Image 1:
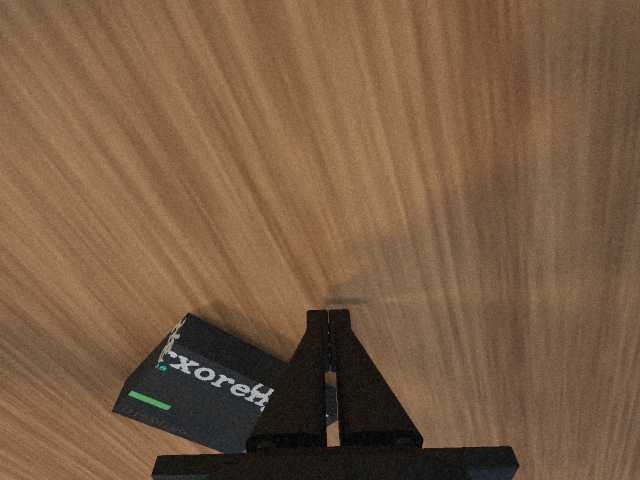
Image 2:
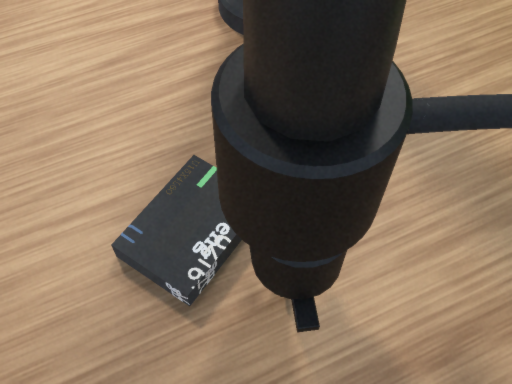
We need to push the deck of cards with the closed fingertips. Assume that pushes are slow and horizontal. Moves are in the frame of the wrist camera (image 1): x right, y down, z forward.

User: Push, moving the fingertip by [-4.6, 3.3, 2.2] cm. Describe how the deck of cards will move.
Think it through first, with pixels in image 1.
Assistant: The push goes from [328, 317] to [226, 380].
In image 1, it goes mostly left.
The center of mass is at [230, 399].
The push's line passes above the center of mass.
Pushing left, above the center of mass, turns it counterclockwise.
Answer: It slides, and turns counterclockwise by about 20° (seen from above).
